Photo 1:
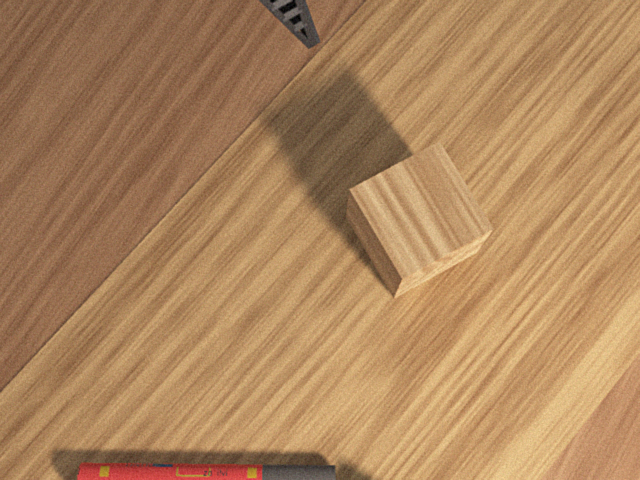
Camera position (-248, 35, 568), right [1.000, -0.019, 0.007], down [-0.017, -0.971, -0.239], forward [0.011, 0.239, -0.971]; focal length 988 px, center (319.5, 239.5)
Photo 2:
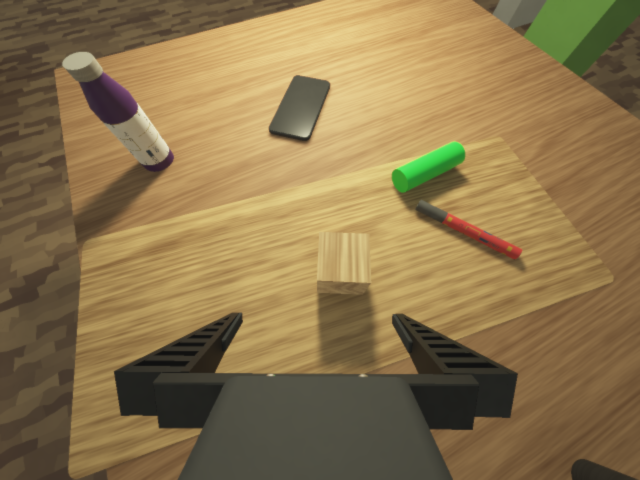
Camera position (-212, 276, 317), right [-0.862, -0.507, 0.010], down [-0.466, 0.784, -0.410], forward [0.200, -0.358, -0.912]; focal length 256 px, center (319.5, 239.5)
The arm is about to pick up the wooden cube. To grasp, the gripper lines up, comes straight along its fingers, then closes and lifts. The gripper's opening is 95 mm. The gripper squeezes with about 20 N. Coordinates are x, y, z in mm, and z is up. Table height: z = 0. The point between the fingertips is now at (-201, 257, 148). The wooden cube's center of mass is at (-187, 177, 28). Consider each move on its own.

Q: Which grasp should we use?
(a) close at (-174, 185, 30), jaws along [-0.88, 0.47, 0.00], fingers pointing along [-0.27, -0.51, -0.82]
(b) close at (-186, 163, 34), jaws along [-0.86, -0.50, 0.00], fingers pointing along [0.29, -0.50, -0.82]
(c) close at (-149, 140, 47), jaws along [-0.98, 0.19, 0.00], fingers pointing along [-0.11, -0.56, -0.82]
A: (b)

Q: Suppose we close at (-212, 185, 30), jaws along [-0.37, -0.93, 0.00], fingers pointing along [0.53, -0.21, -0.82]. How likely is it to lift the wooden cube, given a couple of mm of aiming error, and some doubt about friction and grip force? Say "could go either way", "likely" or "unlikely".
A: unlikely

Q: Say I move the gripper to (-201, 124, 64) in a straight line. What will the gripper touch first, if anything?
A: Nothing

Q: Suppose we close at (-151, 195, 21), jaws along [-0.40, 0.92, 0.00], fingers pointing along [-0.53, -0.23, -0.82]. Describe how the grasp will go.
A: The fingers miss it, and close on air.

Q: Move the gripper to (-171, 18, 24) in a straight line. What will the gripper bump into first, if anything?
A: The rod

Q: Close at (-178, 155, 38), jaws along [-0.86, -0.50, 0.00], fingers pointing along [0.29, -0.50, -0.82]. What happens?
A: It's held firmly, and lifts cleanly.

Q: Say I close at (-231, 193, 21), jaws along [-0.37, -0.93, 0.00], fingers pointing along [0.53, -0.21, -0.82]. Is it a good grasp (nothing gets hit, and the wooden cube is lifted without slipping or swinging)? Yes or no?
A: No

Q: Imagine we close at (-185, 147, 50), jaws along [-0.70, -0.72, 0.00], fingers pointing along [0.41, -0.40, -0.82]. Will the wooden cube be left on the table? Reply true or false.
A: true

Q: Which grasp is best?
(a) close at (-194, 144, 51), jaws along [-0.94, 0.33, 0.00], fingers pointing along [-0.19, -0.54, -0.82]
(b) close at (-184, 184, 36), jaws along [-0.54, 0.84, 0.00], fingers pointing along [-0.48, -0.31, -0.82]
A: (b)

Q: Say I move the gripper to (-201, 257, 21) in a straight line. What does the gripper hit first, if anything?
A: Nothing
